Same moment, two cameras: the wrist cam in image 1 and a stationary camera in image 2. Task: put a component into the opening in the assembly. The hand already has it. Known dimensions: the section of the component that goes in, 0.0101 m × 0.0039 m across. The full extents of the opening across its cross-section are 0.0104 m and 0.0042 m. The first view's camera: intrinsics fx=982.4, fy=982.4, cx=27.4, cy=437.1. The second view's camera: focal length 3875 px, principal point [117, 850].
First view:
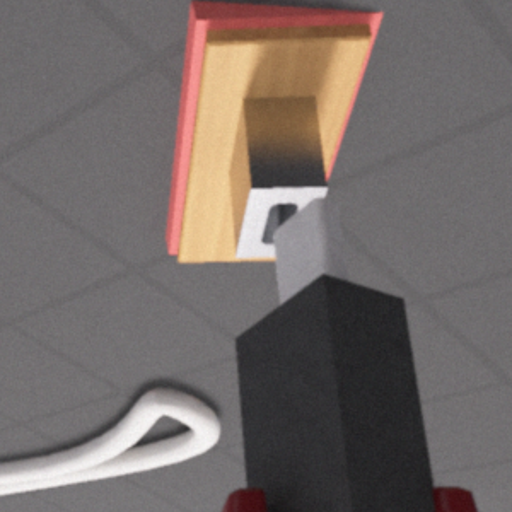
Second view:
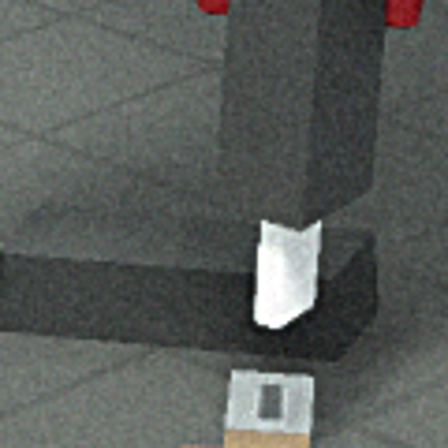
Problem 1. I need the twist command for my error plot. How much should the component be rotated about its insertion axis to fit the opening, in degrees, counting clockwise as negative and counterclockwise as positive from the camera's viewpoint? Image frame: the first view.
29°
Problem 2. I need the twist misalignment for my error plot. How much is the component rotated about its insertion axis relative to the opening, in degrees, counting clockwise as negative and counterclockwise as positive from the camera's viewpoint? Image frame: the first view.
-29°
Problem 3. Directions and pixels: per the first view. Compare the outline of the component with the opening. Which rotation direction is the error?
Clockwise
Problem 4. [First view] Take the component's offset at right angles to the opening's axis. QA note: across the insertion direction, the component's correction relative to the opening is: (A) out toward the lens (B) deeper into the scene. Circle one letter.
B
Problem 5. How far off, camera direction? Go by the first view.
10.8 mm too close to the camera.
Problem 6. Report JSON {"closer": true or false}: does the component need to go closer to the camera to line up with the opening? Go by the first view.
{"closer": false}
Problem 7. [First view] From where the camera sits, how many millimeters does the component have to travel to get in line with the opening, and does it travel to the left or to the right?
3.5 mm, to the left
